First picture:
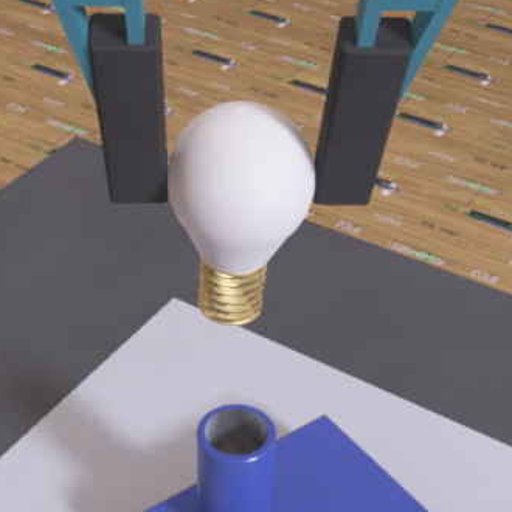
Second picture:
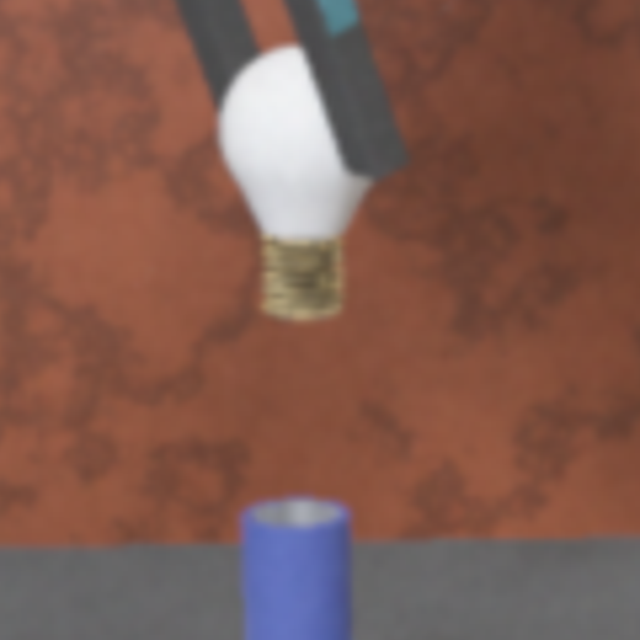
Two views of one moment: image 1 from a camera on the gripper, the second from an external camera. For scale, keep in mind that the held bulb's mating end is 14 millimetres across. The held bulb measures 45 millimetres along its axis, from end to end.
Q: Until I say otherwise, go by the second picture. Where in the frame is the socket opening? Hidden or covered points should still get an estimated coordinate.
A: (295, 513)
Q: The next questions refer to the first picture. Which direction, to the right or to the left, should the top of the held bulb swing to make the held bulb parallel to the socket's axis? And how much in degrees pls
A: left, 2°
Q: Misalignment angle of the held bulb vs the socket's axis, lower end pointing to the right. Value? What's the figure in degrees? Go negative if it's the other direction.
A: -2
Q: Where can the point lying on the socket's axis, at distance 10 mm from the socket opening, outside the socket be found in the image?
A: (238, 402)
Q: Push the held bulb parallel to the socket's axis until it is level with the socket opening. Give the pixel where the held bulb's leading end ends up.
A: (225, 418)
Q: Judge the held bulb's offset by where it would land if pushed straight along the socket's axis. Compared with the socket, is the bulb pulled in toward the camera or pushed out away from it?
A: Pushed out
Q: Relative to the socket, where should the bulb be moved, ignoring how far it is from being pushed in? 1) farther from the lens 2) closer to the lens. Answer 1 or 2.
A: 2
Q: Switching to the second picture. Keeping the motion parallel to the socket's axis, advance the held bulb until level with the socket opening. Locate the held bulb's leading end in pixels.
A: (308, 506)
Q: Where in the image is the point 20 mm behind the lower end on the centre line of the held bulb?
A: (303, 194)
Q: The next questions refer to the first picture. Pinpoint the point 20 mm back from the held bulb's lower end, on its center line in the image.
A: (236, 227)
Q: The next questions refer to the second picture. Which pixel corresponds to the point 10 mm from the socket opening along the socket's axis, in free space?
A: (294, 457)
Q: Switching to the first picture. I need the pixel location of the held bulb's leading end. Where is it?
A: (229, 306)
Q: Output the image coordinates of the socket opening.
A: (236, 431)
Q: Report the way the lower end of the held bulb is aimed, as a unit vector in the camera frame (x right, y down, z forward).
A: [-0.06, 0.69, 0.73]
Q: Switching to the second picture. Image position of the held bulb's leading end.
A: (303, 308)
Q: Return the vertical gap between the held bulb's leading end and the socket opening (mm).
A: 35 mm
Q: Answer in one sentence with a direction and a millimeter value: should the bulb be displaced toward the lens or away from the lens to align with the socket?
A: It should be displaced 4 mm toward the lens.
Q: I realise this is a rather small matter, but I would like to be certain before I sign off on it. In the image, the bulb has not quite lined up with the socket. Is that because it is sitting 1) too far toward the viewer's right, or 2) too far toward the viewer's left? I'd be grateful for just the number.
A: 1
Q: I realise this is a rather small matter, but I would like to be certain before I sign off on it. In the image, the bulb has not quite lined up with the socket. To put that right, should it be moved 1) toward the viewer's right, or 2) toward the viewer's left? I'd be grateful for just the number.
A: 2
